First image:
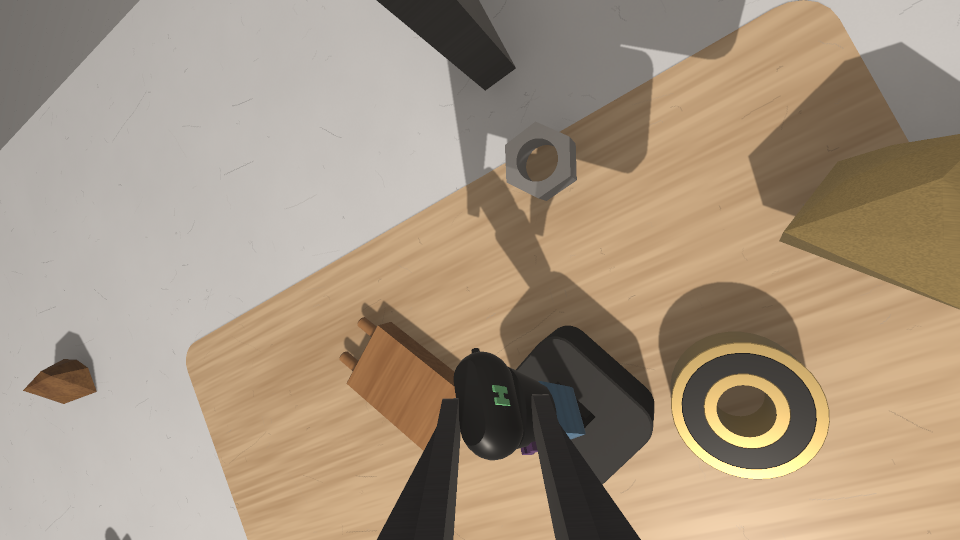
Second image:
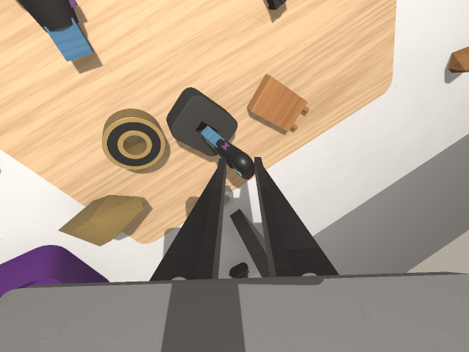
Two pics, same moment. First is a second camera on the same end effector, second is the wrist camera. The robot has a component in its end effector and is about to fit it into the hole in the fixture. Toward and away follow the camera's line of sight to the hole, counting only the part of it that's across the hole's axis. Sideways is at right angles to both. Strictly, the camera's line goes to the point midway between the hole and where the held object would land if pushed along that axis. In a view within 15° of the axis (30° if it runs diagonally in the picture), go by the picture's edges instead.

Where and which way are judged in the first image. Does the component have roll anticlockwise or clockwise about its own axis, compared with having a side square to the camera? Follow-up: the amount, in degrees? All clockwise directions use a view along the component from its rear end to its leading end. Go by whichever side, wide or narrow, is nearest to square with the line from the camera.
23° anticlockwise
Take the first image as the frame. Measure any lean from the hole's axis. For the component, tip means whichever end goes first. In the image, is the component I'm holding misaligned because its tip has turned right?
Yes
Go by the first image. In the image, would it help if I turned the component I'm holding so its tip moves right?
No
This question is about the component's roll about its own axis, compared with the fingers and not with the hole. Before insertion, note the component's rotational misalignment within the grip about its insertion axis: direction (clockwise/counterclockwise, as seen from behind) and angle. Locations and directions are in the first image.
Counterclockwise, 10°
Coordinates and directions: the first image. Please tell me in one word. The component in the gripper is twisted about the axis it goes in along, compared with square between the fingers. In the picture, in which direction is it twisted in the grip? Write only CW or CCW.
CCW
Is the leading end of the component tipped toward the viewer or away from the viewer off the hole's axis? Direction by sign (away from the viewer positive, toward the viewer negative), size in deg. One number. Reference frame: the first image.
6
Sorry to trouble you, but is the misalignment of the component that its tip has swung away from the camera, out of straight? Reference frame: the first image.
Yes
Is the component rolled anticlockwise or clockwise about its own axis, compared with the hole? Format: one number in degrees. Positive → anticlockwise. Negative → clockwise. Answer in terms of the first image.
-22
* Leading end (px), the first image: (570, 414)
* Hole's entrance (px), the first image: (567, 407)
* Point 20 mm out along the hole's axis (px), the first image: (555, 428)
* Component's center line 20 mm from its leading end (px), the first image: (534, 409)
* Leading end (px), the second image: (206, 133)
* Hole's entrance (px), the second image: (207, 131)
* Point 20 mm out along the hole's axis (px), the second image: (214, 141)
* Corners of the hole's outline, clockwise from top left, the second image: (201, 120), (218, 131), (212, 140), (195, 130)
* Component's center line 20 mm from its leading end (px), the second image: (223, 148)
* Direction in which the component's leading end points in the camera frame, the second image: [-0.71, -0.63, 0.32]
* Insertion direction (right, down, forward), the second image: [-0.38, -0.54, 0.75]
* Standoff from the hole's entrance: 5.4 mm
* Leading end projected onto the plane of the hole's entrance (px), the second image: (205, 131)
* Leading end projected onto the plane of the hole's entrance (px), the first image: (573, 408)
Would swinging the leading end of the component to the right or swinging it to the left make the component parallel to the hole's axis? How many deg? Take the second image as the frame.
24° right
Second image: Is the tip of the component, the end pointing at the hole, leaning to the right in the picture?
No
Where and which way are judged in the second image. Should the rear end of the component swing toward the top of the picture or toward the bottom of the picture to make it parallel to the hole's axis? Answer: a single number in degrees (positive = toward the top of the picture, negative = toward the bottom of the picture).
19
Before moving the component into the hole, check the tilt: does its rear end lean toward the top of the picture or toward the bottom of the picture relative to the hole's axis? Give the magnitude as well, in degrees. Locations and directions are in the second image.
19° down
